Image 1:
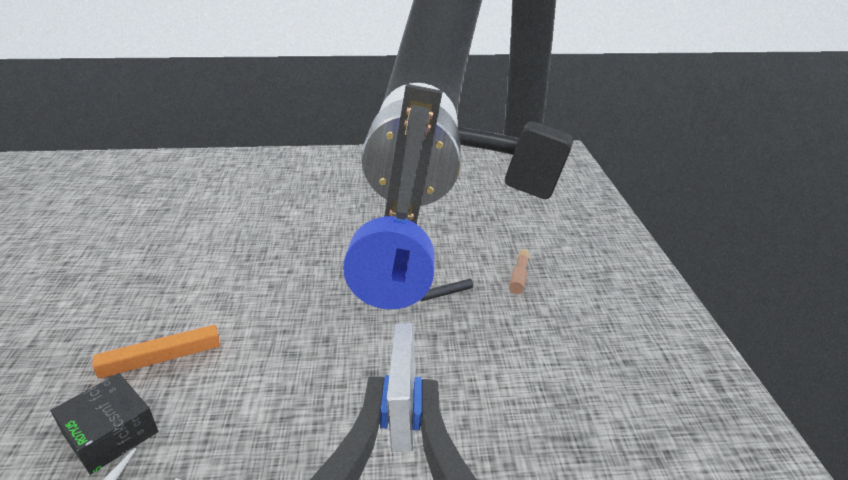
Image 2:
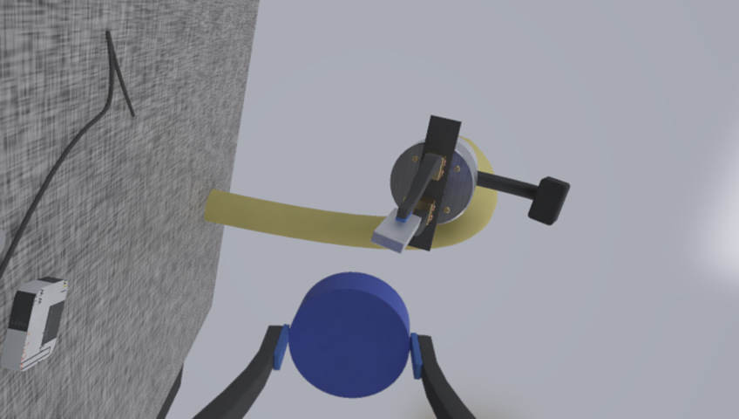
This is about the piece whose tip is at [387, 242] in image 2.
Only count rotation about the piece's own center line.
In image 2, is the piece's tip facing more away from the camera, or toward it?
toward

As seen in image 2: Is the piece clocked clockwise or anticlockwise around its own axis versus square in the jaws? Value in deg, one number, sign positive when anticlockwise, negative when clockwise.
-7
